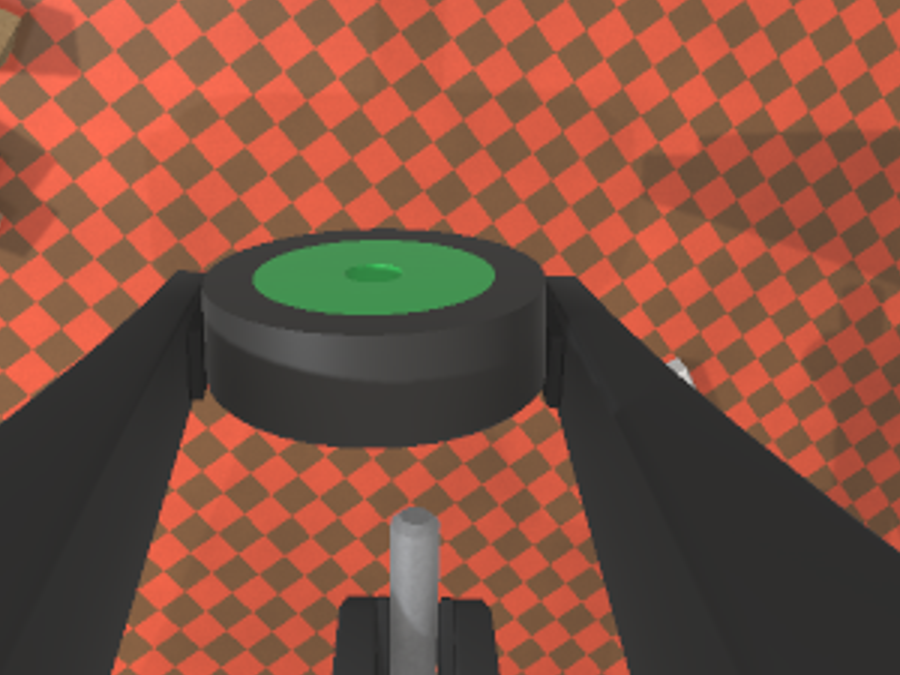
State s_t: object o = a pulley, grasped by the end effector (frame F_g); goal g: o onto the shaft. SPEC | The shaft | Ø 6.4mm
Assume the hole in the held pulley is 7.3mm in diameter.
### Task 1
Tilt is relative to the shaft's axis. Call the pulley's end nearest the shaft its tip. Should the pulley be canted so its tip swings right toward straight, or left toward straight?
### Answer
Left
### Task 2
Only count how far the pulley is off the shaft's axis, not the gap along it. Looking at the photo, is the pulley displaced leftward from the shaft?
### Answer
Yes
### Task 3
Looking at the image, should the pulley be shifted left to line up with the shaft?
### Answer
No
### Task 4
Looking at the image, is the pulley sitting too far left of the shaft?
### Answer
Yes
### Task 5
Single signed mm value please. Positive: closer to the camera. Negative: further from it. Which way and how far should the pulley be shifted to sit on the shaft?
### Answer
-1.3
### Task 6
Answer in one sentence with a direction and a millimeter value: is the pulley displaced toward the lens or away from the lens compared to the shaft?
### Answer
It is displaced 1.3 mm toward the lens.
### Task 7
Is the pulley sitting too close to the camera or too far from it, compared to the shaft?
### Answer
Too close
